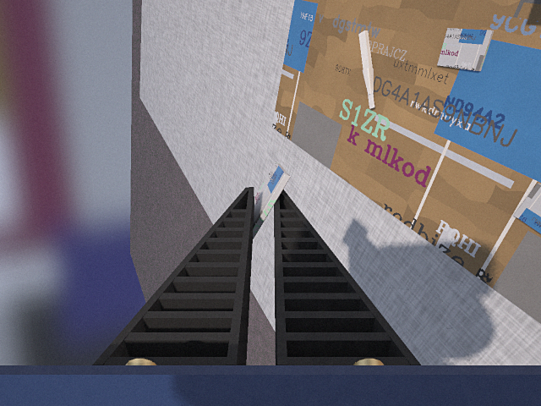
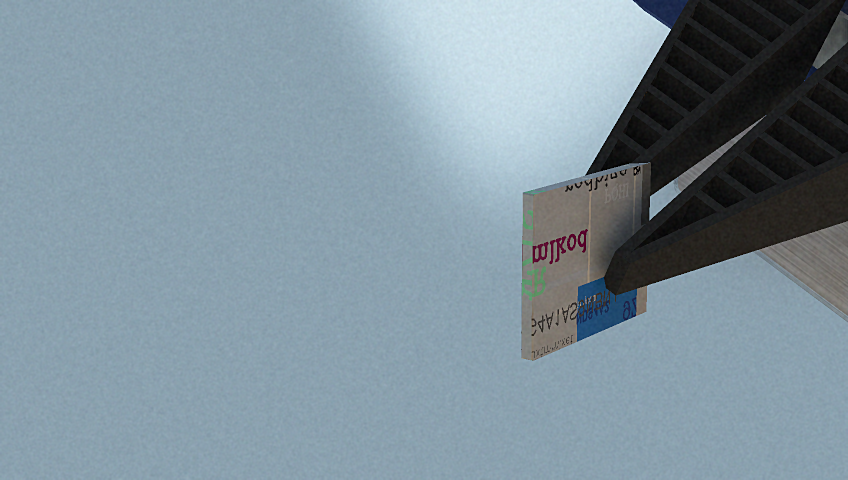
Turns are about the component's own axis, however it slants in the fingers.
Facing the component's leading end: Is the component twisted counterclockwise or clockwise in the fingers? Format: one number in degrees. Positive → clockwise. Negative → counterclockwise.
-31
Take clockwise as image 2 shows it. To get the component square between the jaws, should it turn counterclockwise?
No
